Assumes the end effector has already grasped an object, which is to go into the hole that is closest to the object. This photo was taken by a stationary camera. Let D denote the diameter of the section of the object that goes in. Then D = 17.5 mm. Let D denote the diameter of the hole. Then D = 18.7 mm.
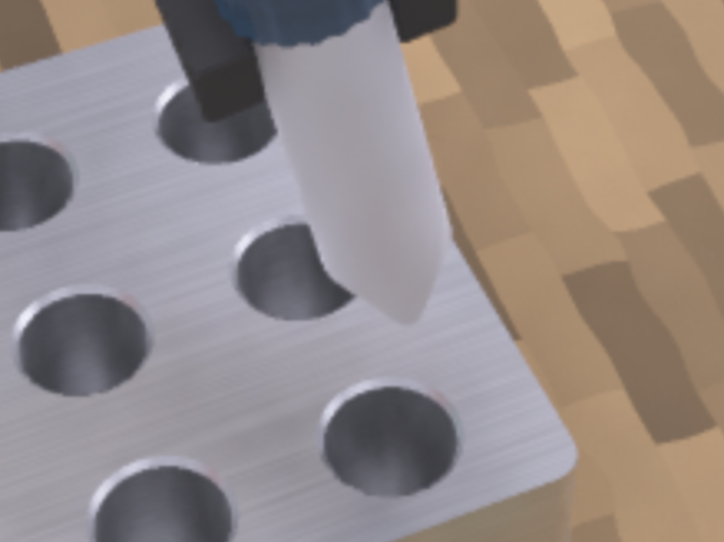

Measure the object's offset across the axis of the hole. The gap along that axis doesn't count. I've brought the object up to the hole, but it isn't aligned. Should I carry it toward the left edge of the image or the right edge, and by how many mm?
The left edge, 2 mm
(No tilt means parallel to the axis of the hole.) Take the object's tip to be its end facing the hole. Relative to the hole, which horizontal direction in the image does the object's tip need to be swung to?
Left
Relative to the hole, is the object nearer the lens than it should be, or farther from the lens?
Farther
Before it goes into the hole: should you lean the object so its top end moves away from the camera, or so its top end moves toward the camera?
away
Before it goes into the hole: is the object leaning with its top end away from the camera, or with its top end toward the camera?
toward
